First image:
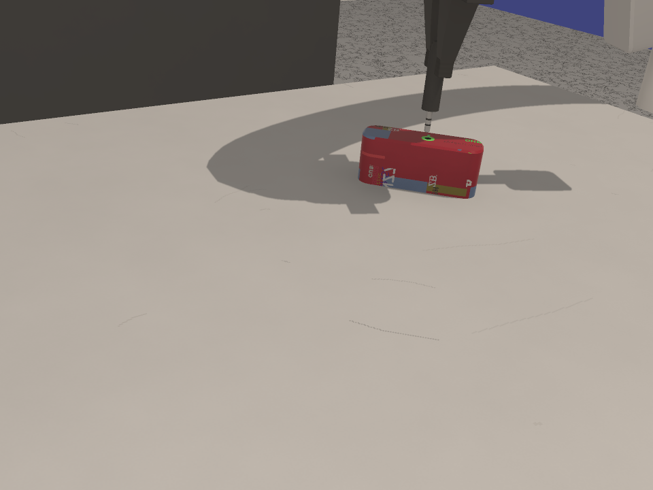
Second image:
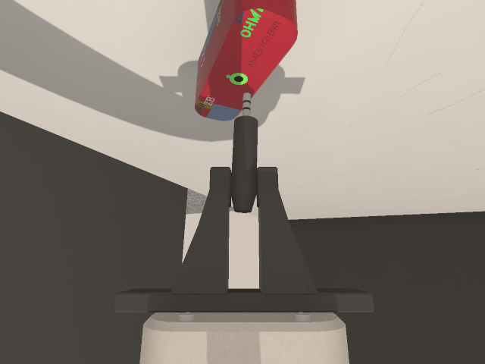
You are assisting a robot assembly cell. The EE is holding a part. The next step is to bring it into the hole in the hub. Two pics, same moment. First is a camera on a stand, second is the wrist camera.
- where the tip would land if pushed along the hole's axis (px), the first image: (425, 140)
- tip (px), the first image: (426, 131)
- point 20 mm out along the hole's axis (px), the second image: (237, 118)
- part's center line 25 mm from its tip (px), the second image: (245, 144)
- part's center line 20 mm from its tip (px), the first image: (431, 99)
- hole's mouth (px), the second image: (238, 79)
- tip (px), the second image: (247, 94)
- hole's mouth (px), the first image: (427, 138)
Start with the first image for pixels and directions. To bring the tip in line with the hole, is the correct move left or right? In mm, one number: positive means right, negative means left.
1.4
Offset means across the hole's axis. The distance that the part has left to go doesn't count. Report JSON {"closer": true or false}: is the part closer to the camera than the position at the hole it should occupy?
{"closer": true}
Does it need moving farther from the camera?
Yes.
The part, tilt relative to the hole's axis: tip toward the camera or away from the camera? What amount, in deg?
1° toward
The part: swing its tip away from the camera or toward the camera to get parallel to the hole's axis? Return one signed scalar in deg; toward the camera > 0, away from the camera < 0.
-1
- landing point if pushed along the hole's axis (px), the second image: (247, 83)
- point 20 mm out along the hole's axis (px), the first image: (432, 107)
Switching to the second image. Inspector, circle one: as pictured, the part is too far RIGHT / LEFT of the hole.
Right
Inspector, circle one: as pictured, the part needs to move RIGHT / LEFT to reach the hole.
Left
